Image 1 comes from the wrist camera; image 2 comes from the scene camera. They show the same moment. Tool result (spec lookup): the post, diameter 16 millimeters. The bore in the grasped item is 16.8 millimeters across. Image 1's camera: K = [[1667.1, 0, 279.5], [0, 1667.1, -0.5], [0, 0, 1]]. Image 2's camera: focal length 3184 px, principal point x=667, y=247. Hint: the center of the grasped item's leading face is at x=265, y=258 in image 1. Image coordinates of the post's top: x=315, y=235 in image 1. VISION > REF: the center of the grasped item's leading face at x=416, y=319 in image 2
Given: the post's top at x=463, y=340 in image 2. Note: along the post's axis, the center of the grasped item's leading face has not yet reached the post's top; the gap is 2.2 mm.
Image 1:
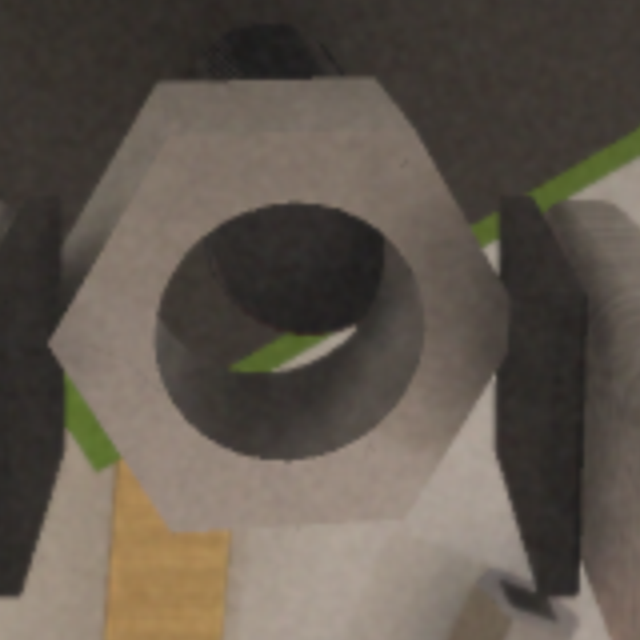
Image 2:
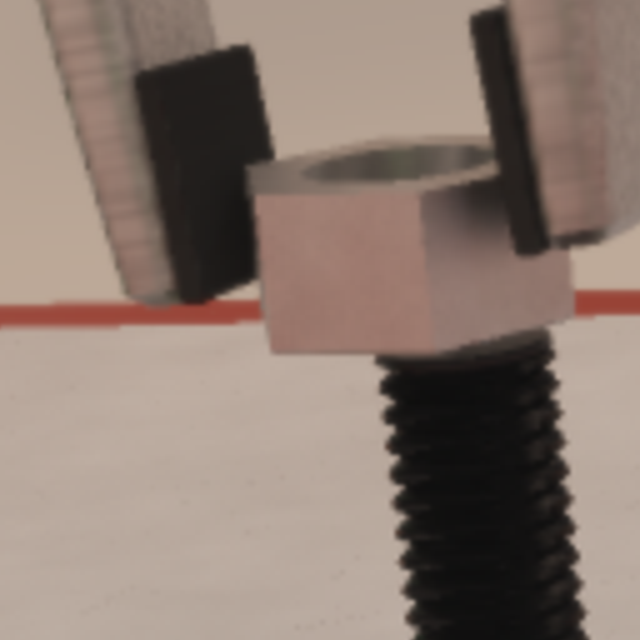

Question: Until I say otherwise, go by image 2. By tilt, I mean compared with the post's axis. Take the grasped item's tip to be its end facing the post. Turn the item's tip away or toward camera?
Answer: toward

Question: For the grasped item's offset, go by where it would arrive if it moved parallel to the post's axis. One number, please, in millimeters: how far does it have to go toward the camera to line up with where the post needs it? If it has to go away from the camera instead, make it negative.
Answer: +1 mm

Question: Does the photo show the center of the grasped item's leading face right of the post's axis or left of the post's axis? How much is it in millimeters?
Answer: left, 4 mm
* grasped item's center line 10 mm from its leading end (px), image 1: x=283, y=312
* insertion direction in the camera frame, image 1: [-0.10, -0.17, 0.98]
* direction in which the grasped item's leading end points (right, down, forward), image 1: [-0.12, -0.19, 0.97]
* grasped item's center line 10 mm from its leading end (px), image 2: x=404, y=205
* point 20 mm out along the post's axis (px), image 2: x=436, y=110
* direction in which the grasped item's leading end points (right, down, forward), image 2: [0.08, 0.98, 0.20]
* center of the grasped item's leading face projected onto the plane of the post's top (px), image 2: x=419, y=344
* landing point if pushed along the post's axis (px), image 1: x=262, y=248

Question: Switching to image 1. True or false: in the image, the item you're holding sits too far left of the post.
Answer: True

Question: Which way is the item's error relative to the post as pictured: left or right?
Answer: Left
